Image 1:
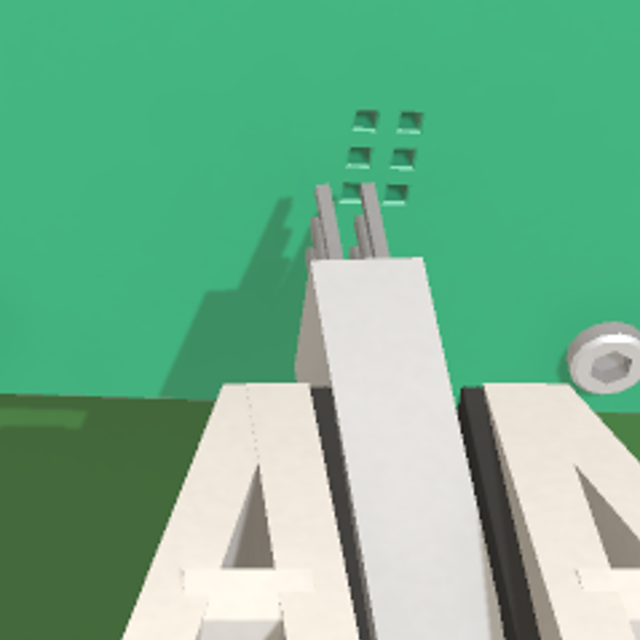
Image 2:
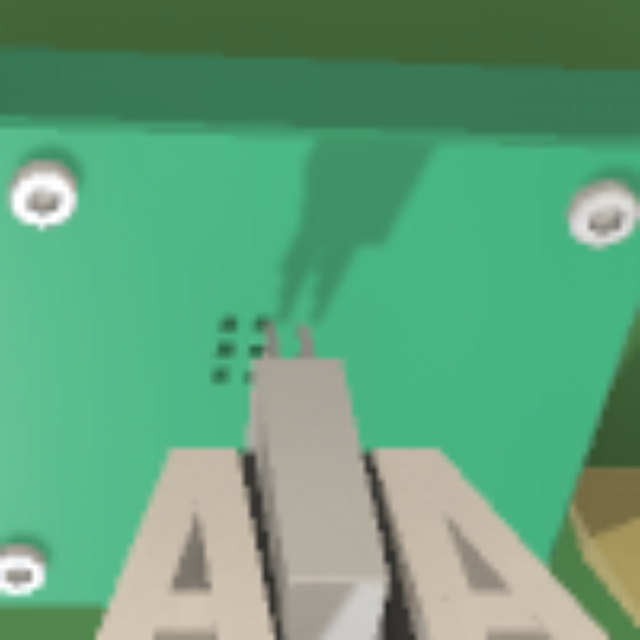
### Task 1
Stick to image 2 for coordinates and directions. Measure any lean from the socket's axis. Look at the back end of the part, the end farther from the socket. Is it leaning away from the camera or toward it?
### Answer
Toward it
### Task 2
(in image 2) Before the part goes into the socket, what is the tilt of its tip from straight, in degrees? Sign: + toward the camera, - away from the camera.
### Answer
-8°
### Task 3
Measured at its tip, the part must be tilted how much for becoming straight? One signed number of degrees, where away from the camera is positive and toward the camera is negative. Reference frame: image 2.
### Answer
-8°
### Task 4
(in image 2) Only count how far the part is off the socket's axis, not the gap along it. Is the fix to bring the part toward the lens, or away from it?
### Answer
Away from the lens, 1.3 mm.
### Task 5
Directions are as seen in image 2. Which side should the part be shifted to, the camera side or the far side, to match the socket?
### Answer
The far side, 1.3 mm.
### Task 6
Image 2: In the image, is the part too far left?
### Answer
No
